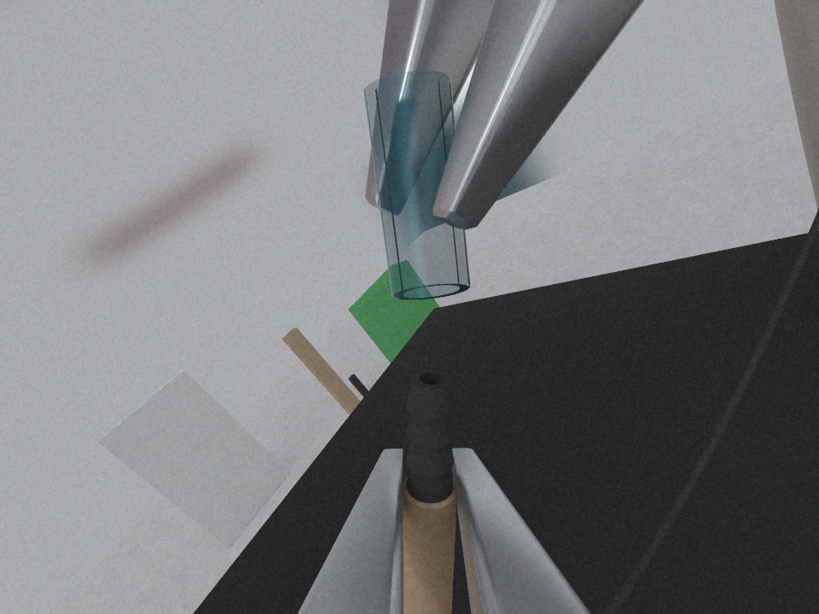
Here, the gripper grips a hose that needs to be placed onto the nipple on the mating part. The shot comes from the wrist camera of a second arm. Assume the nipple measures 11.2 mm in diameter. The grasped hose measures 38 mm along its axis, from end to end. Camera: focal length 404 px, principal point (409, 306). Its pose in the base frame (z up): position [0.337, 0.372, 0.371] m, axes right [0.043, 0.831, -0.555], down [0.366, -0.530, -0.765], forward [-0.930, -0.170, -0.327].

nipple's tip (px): (431, 378)
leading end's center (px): (431, 291)
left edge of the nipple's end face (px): (412, 378)
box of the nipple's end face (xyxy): [412, 370, 451, 388]
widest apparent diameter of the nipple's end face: 39 px
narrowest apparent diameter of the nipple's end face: 18 px
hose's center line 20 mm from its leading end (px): (419, 188)
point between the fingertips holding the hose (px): (413, 215)
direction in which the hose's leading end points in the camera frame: [0.13, 0.97, 0.21]
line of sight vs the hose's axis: 80 degrees

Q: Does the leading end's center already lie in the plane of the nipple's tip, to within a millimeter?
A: no
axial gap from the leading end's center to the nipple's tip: 21 mm
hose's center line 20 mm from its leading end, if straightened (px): (432, 187)
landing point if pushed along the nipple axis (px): (429, 383)

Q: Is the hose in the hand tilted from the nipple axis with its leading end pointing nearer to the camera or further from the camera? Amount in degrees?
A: 4 degrees nearer

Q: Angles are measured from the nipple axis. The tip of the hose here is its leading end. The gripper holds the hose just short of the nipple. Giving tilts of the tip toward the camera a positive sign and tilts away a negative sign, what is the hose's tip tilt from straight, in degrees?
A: +4°

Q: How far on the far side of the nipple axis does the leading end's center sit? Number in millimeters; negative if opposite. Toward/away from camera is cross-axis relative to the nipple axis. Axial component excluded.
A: -2

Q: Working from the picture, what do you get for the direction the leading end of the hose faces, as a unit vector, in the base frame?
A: [0.16, -0.44, -0.88]

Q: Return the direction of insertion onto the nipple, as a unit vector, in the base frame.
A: [0.08, -0.56, -0.83]

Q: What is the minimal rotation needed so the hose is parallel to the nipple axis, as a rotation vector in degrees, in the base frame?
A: [-7, 4, -3]

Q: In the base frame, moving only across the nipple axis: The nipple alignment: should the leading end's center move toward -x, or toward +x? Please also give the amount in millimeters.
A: 2 mm -x

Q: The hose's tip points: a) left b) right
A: b

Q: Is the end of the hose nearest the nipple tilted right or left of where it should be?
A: right
